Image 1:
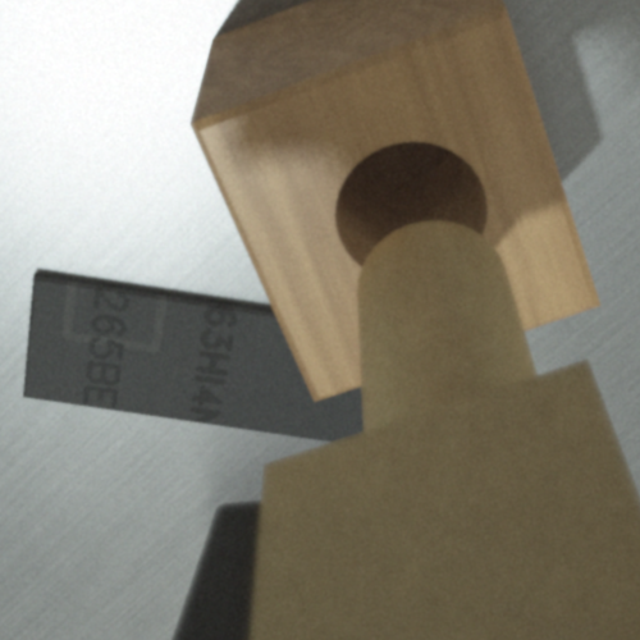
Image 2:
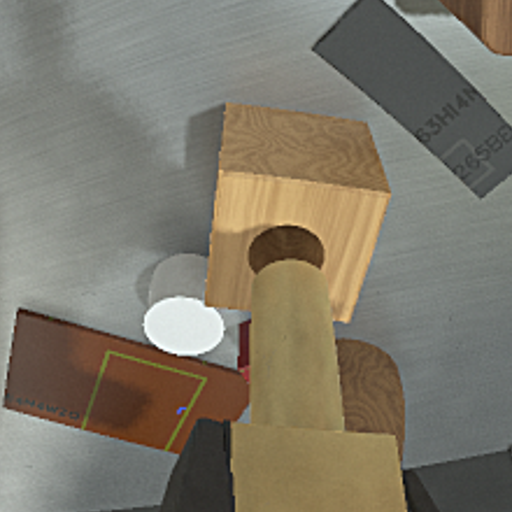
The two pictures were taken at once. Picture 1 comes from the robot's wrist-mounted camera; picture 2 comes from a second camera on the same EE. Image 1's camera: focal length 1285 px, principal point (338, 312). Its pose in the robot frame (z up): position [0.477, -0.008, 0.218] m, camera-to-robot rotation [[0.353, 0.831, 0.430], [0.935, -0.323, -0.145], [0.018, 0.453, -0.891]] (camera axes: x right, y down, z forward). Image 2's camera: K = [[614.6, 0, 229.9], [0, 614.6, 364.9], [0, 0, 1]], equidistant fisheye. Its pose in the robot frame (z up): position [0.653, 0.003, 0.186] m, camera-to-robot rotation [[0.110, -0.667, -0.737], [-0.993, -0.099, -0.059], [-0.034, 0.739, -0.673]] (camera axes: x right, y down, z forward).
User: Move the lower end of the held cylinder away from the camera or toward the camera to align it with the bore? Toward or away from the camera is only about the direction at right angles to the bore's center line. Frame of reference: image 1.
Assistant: Toward

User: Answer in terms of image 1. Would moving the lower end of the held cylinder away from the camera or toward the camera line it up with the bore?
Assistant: Toward

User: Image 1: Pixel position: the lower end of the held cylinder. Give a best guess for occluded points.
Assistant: (431, 284)

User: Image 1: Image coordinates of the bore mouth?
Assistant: (411, 214)

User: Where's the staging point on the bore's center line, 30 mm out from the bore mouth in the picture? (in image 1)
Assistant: (428, 307)

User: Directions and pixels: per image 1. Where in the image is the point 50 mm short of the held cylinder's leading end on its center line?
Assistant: (468, 501)

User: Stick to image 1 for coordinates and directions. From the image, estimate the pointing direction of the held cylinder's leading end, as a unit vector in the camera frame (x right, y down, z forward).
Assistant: [-0.01, -0.45, 0.89]

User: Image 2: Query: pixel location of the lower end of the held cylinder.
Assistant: (289, 285)

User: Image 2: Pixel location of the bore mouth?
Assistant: (286, 256)

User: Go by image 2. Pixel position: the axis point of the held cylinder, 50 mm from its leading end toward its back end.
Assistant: (298, 445)

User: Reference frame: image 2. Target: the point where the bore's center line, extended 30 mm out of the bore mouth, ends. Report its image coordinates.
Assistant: (290, 330)

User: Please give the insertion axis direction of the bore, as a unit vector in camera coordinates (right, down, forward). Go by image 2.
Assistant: [0.03, -0.74, 0.67]

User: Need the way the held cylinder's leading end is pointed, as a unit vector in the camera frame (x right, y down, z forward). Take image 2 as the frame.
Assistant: [0.03, -0.75, 0.66]

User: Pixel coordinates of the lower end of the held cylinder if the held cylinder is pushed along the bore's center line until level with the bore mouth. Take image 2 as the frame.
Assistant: (287, 246)

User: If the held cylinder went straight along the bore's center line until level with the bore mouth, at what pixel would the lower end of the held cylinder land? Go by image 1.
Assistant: (421, 234)
